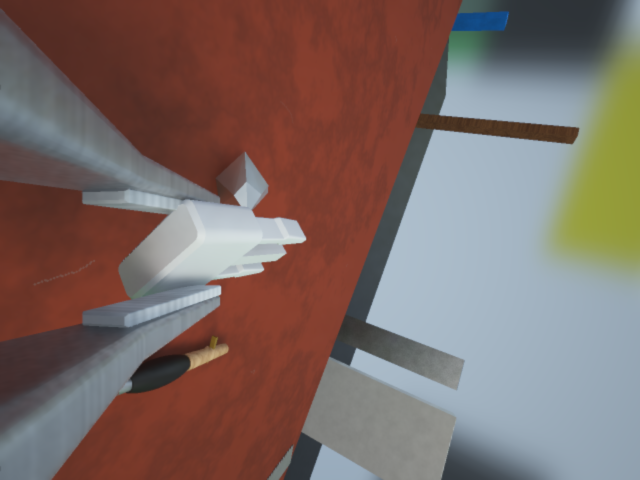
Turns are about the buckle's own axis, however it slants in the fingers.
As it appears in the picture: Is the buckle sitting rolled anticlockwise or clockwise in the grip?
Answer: Anticlockwise
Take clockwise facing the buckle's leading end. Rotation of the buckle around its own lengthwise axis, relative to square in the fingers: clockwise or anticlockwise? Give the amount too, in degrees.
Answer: Clockwise, 32 degrees
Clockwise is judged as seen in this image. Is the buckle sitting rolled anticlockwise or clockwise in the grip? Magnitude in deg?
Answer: Anticlockwise, 32 degrees
